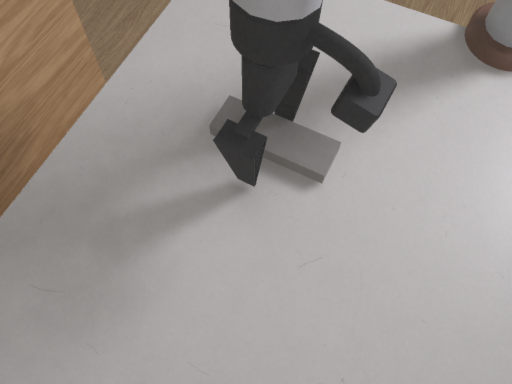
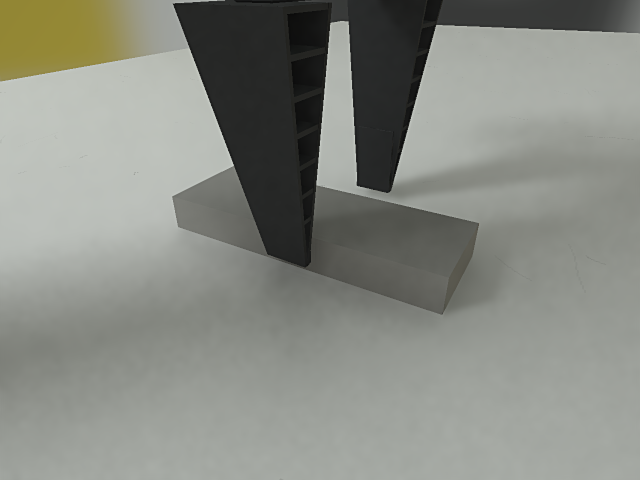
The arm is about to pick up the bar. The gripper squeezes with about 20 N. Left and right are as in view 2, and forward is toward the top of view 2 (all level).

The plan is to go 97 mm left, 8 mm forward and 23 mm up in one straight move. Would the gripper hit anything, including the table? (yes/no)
no
